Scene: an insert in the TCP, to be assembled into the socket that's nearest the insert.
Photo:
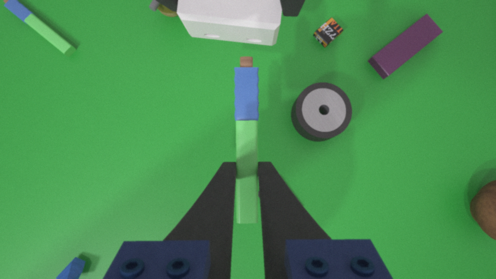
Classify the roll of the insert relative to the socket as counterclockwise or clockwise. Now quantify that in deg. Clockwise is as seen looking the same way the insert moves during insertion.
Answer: Hard to tell from this view: somewhere between 32 deg clockwise and 5 deg counterclockwise. A closer look or another angle would help.
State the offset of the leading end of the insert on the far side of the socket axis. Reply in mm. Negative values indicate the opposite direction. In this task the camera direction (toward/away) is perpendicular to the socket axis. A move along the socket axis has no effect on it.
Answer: -0.1
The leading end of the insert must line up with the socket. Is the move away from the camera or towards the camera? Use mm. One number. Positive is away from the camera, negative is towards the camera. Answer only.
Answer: 0.1
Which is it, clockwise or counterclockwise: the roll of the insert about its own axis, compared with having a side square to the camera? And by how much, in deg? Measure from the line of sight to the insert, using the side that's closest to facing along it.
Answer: Hard to tell from this view: probably between 12 deg clockwise and 24 deg counterclockwise. A closer look or another angle would help.
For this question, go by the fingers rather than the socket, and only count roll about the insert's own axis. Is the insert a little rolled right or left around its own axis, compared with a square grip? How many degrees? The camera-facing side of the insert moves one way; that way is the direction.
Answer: Can't tell exactly from this view: probably between 21 deg left and 15 deg right. A closer look or another angle would help.
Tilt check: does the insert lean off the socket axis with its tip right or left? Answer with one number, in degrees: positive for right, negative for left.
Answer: -7
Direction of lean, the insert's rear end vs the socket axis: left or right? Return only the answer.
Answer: right
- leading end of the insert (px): (246, 57)
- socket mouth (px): (253, 40)
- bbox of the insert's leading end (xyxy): [240, 56, 252, 57]
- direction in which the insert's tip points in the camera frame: [-0.01, -1.00, -0.02]
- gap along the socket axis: 7.6 mm
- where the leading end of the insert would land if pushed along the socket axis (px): (248, 39)
